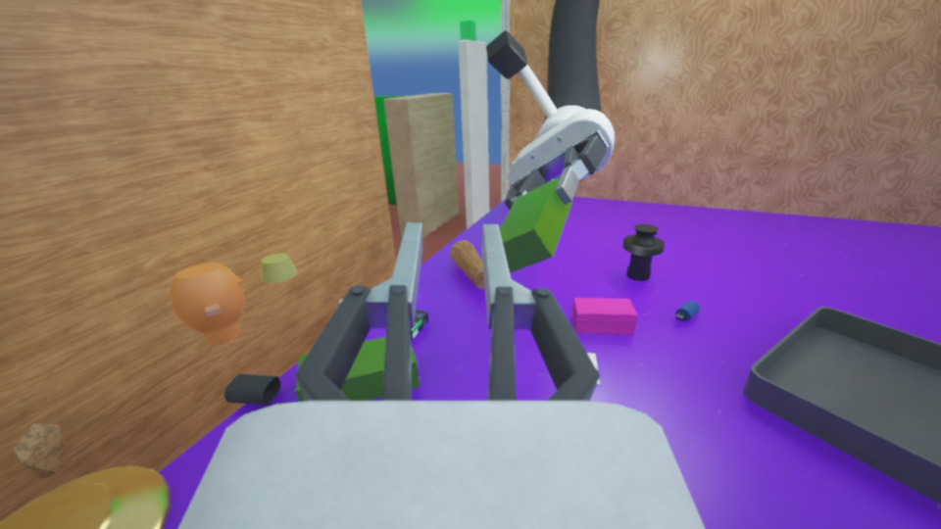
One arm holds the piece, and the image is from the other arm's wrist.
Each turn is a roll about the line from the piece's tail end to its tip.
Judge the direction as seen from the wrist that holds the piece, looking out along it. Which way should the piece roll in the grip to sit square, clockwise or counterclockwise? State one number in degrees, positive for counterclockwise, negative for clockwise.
-3

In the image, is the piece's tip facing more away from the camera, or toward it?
Toward
